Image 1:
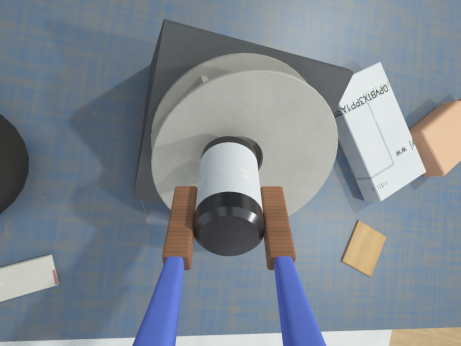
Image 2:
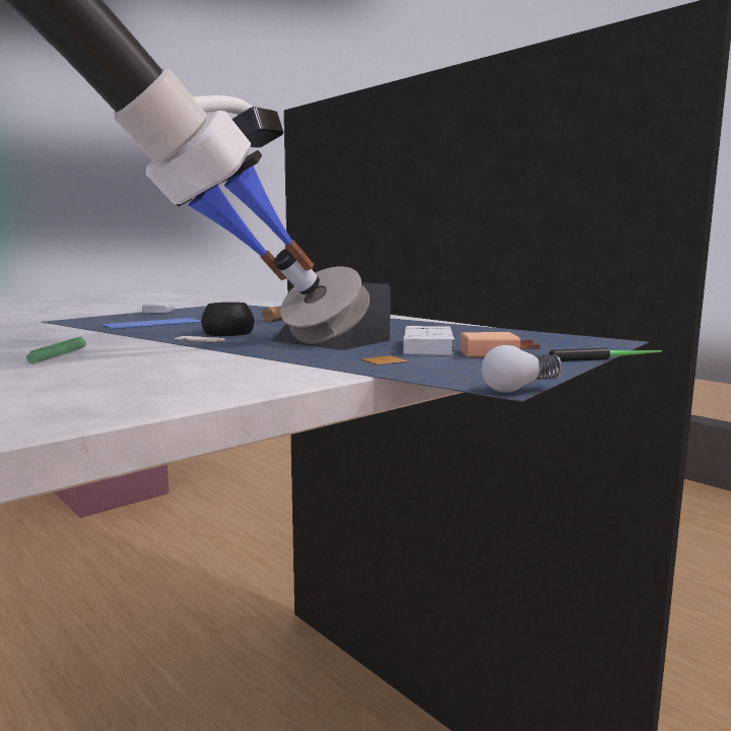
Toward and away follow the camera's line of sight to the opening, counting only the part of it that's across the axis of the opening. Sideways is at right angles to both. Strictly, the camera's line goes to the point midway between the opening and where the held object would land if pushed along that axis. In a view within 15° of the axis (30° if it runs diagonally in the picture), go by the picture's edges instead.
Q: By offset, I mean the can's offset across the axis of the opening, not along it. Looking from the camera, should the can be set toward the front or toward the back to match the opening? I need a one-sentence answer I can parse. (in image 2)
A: It should be set toward the front.
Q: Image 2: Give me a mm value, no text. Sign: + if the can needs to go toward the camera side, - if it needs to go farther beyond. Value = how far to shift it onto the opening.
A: 7.1
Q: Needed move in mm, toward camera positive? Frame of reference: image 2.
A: 7.1 mm
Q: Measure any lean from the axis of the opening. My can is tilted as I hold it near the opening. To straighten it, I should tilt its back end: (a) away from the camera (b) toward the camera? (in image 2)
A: b
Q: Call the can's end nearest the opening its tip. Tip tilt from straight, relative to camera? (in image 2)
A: 4° toward the camera.
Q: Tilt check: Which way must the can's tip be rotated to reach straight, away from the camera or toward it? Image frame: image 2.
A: The tip must be rotated 4° away from the camera.
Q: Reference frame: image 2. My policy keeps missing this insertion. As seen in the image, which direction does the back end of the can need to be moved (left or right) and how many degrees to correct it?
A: Right, 10 degrees
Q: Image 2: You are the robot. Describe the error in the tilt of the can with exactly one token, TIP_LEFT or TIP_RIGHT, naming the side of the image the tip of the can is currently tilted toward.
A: TIP_RIGHT
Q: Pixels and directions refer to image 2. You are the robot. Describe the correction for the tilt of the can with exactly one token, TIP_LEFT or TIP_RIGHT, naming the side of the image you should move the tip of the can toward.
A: TIP_LEFT
